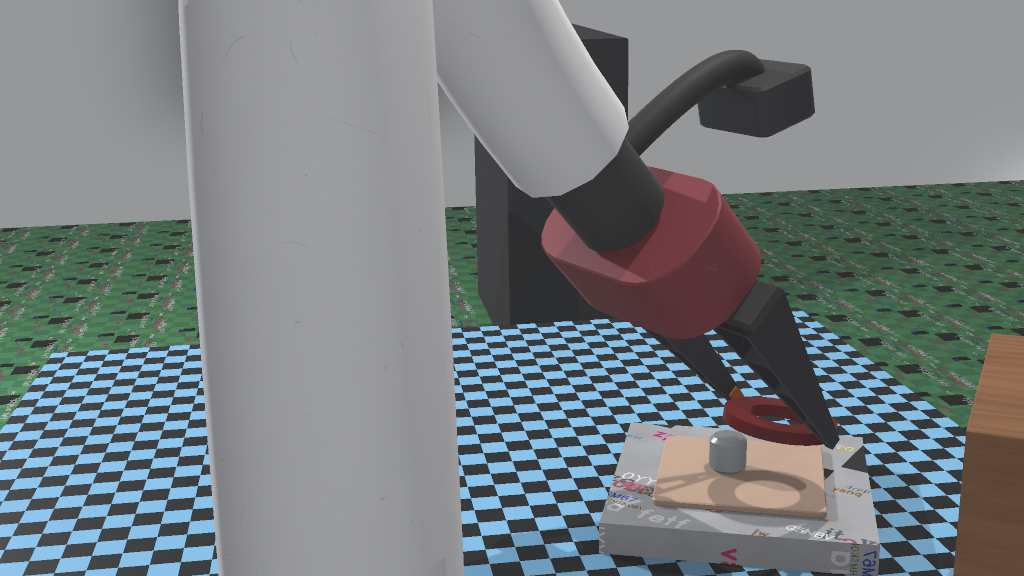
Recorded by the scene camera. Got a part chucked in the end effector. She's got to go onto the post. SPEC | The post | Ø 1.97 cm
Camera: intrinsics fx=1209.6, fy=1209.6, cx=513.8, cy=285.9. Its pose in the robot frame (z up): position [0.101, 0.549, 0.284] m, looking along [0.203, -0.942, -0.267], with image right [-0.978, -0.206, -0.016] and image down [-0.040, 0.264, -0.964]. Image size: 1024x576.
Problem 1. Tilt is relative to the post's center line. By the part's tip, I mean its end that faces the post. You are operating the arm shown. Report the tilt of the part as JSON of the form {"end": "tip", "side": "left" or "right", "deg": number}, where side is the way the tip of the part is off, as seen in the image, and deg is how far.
{"end": "tip", "side": "left", "deg": 6}
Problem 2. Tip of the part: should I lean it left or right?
Right.
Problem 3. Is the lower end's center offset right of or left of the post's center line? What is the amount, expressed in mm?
Right, 25.3 mm
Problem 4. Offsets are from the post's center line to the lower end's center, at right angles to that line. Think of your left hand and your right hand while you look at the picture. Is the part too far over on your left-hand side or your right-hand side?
It's too far over on the right-hand side.
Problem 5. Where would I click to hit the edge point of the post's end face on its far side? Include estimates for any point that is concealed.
(728, 430)
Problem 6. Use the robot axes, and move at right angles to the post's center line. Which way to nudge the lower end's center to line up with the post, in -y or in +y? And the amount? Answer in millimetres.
-y, 26.6 mm
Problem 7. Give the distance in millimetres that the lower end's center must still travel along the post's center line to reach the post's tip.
17.9 mm
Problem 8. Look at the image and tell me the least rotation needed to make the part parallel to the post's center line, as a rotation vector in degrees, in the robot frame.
[-5, 6, 0]
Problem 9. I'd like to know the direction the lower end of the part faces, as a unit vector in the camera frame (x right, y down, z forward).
[-0.11, 0.97, 0.21]
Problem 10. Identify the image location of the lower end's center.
(778, 426)
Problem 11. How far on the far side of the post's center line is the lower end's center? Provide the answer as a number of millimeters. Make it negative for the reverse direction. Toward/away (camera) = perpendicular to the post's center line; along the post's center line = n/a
-26.8
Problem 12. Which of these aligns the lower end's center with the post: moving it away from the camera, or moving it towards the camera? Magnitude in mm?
Away, 26.8 mm
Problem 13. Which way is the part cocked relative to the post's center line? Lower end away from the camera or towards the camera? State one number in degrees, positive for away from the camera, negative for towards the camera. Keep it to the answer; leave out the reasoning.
-5
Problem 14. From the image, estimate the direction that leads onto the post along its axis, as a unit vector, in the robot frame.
[0.00, 0.00, -1.00]
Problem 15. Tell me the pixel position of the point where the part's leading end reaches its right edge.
(835, 435)
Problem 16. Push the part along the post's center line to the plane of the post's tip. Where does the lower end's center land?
(777, 458)
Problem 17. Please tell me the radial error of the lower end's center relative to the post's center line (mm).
36.8 mm
